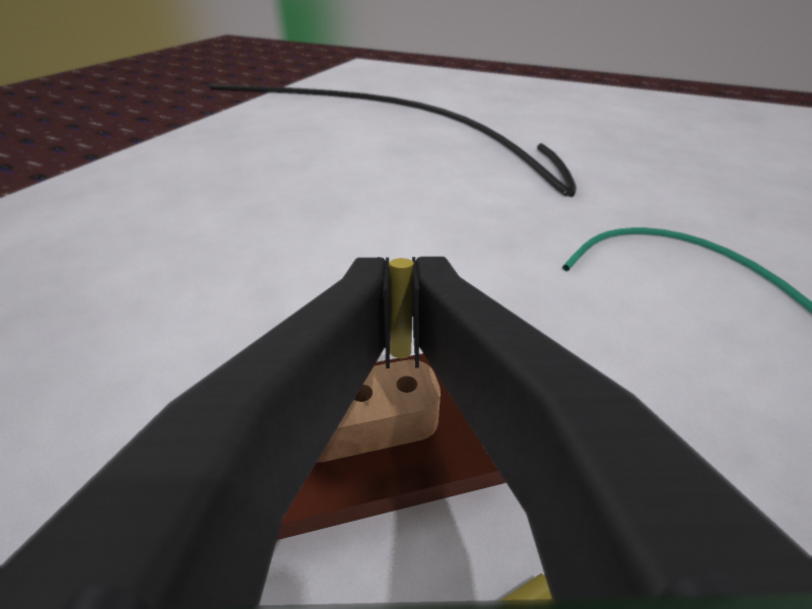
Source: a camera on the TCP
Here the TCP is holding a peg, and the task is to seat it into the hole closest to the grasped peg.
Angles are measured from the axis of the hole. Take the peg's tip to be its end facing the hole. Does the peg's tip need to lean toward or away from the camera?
It needs to lean away from the camera.
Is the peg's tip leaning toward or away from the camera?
It's leaning toward the camera.
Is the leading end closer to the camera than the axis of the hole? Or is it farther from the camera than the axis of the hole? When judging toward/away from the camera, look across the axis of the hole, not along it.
farther
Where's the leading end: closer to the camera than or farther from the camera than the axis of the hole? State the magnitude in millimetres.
2 mm farther
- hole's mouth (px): (406, 384)
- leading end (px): (400, 352)
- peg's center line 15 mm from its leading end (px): (401, 308)
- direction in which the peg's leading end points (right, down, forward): [-0.01, 0.87, 0.49]
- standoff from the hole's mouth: 12 mm
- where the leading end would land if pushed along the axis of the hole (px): (401, 379)
